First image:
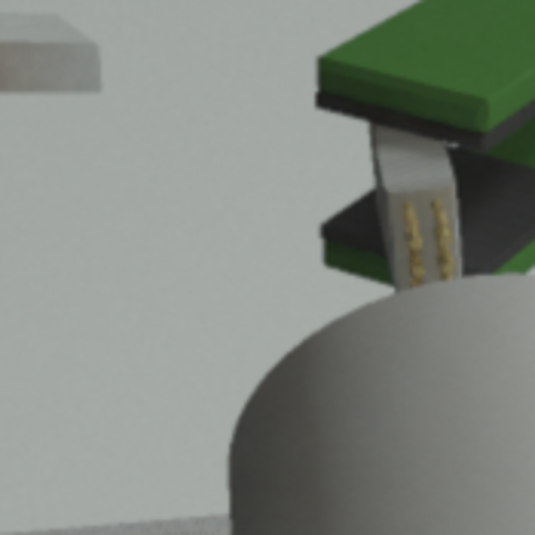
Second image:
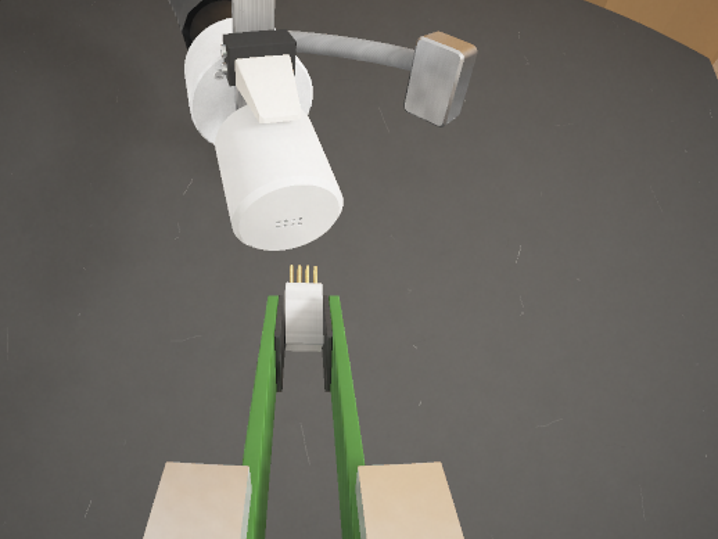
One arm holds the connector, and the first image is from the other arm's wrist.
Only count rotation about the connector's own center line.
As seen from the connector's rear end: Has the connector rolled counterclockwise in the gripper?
no
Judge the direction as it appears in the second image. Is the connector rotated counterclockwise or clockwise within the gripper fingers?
clockwise
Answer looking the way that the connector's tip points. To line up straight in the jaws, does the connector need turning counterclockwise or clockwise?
counterclockwise
